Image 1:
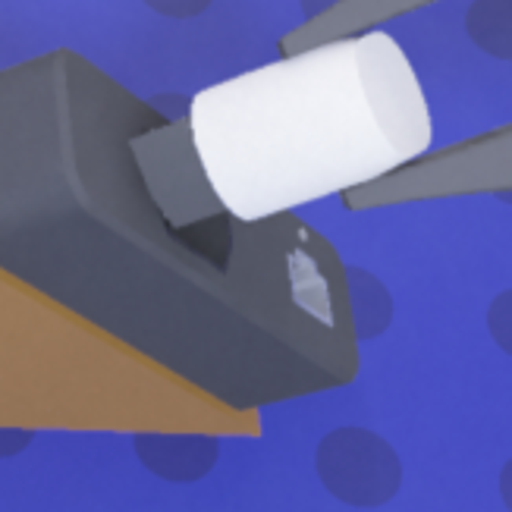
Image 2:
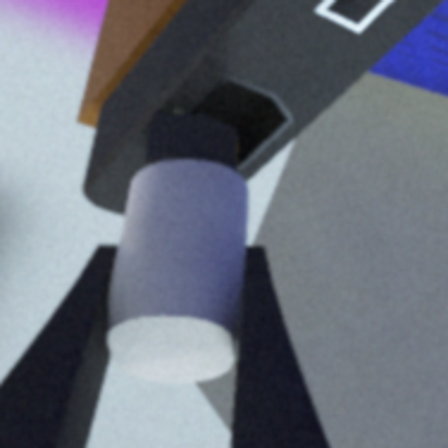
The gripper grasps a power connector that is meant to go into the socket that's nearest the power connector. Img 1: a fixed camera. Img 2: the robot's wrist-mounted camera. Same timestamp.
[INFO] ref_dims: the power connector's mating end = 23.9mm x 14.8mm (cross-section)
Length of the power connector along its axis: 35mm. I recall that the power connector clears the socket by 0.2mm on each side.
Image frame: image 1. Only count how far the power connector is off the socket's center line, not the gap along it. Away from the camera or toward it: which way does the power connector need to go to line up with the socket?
away
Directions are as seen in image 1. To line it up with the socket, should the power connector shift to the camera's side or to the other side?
the other side
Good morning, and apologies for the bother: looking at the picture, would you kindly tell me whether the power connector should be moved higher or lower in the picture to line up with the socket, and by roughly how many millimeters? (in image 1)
Lower, by 5.5 mm
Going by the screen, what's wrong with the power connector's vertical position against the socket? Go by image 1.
It's high
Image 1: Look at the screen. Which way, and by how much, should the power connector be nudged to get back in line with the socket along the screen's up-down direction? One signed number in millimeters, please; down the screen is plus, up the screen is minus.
+5.5 mm
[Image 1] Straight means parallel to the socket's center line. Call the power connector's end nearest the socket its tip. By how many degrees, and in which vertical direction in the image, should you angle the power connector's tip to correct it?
2° up
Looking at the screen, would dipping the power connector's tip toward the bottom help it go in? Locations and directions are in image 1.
No
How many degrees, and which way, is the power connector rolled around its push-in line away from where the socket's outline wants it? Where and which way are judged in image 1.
32° counterclockwise.
